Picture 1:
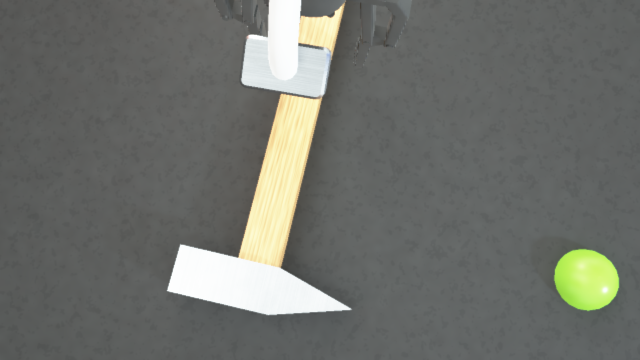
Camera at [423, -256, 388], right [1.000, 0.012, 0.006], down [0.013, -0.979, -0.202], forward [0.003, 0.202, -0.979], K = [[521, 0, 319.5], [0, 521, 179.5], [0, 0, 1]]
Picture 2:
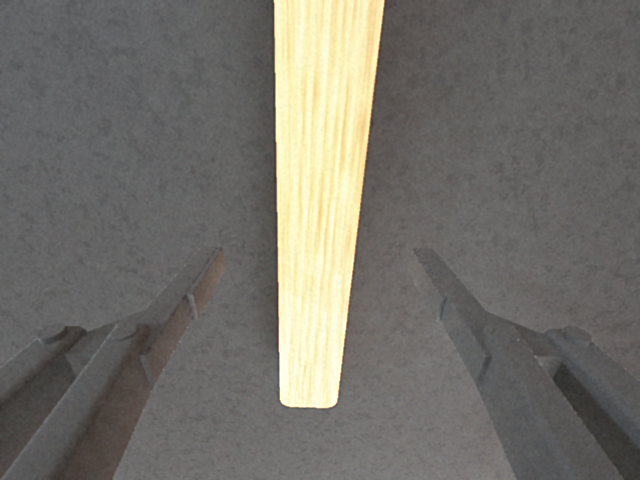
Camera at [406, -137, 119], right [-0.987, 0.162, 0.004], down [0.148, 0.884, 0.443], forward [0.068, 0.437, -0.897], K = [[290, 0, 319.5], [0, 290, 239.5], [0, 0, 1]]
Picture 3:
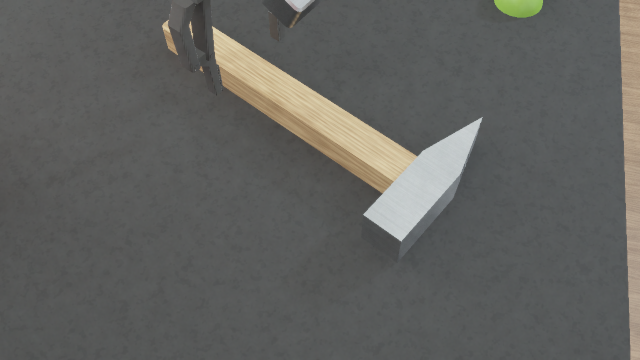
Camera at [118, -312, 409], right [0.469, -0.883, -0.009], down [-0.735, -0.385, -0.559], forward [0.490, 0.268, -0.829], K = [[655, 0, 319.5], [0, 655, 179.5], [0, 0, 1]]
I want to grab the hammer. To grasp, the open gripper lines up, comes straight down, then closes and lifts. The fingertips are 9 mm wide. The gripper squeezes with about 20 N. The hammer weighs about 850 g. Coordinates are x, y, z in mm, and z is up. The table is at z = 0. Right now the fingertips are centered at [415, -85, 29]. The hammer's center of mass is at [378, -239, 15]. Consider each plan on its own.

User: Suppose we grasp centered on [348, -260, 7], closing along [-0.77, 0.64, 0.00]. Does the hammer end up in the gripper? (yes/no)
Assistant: no

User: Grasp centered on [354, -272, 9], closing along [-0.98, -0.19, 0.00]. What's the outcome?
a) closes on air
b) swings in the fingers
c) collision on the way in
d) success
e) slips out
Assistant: c

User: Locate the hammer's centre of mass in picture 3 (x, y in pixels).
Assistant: [403, 180]

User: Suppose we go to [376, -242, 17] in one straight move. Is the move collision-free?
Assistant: No
